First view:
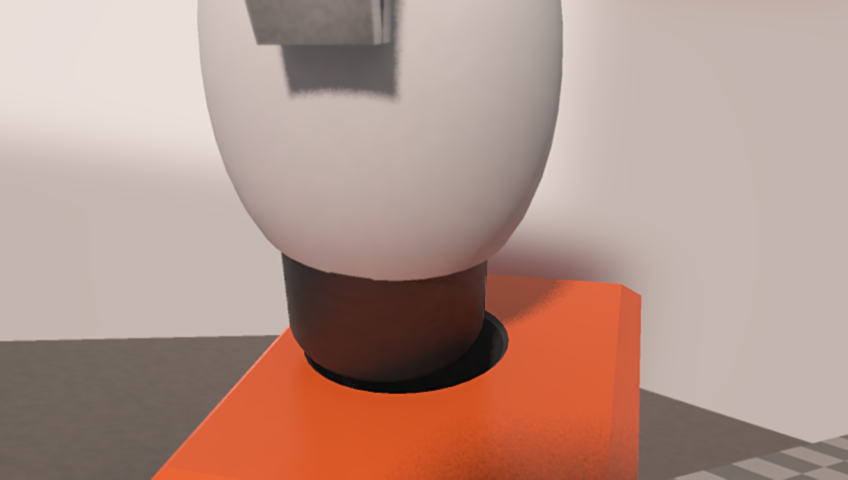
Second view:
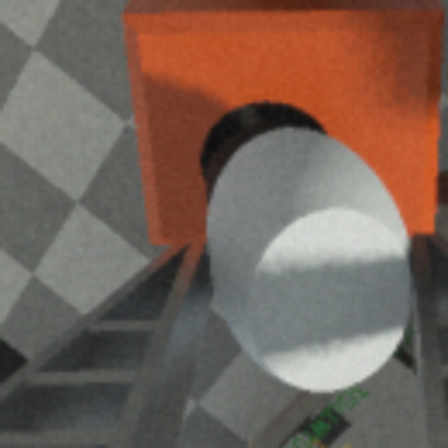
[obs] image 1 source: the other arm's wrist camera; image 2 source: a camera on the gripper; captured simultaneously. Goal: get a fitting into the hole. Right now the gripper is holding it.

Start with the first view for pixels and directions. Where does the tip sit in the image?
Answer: (387, 317)
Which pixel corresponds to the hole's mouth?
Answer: (406, 338)
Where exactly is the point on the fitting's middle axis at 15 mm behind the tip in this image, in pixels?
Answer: (383, 195)
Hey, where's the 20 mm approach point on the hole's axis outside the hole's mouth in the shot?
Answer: (397, 156)
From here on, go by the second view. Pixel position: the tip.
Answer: (269, 181)
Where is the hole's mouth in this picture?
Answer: (268, 163)
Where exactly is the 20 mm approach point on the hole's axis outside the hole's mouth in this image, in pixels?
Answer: (265, 224)
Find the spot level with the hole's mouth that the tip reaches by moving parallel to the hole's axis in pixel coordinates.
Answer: (269, 175)
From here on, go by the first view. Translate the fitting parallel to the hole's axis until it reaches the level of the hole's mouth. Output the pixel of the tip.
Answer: (388, 336)
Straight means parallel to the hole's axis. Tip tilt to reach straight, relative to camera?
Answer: 13° toward the camera.
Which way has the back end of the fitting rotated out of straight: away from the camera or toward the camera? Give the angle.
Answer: Toward the camera, 13°
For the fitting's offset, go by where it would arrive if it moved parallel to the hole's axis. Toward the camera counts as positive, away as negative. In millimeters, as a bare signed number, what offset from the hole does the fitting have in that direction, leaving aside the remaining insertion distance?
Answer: -1
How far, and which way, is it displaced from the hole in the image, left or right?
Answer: 2 mm left
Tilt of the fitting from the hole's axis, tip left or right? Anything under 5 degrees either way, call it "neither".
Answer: neither
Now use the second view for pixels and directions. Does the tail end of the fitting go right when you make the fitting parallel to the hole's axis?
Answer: No
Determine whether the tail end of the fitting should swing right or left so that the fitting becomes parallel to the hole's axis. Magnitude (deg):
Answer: 11 degrees left
